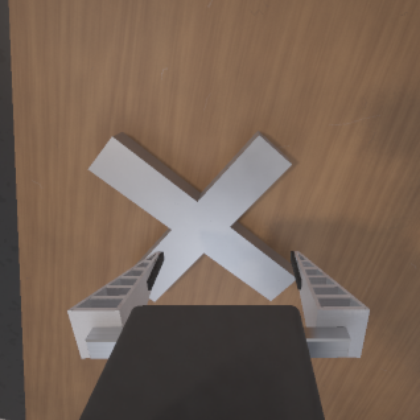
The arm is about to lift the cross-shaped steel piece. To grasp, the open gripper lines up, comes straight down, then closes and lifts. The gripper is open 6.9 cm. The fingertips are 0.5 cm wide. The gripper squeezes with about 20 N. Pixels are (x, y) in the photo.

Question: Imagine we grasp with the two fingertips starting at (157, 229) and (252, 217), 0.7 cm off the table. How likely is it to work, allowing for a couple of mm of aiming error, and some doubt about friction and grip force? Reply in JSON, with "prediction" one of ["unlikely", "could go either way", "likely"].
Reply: {"prediction": "likely"}
